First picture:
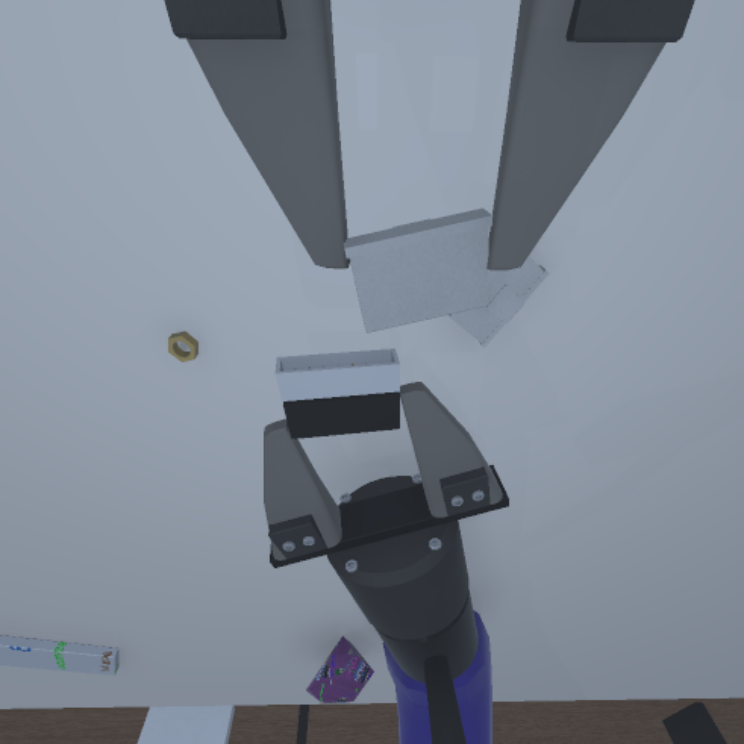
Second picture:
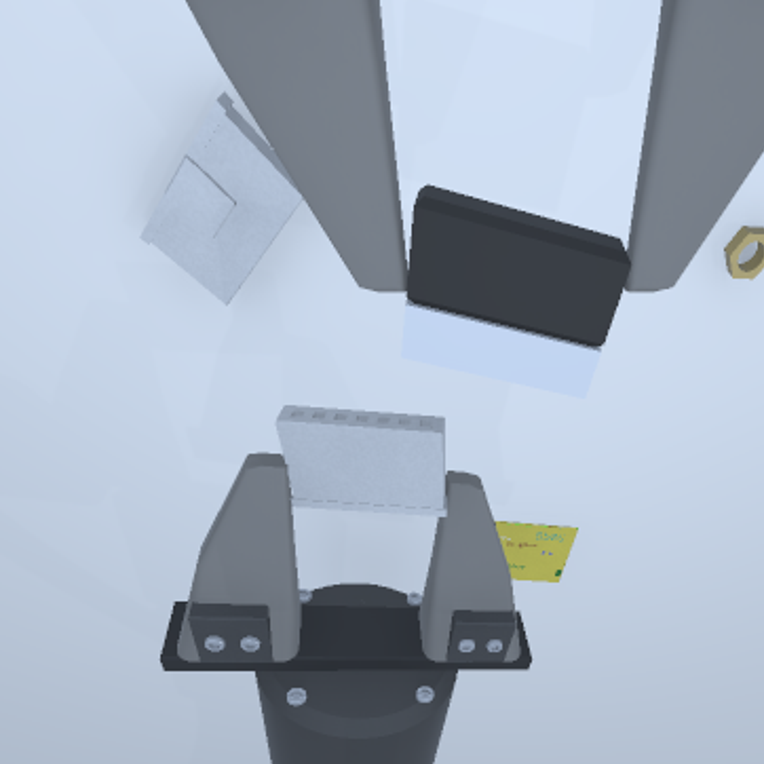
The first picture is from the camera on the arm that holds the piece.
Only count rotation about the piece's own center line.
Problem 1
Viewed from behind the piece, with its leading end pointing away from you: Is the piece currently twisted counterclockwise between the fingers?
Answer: yes
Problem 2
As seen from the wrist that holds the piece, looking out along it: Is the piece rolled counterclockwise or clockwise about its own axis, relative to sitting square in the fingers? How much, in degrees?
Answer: counterclockwise, 11 degrees
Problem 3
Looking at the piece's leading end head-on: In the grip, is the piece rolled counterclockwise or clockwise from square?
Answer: clockwise
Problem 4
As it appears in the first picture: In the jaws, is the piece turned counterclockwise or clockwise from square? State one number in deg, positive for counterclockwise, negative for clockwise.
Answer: 11
